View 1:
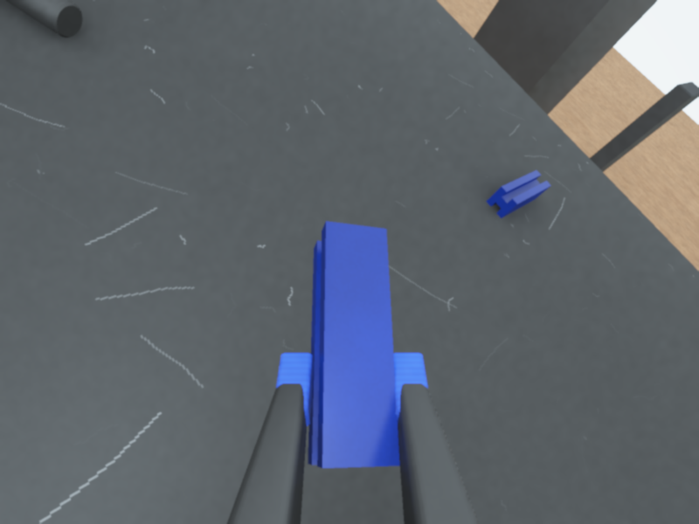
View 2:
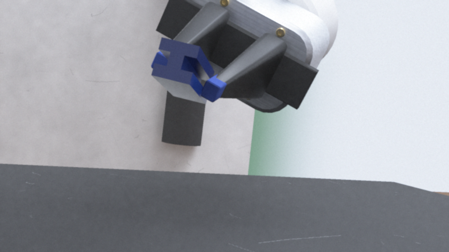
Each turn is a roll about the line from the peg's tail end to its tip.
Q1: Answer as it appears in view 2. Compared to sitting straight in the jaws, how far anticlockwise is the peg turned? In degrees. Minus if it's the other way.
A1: 16

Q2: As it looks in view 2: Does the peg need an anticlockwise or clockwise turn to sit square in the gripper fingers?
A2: clockwise
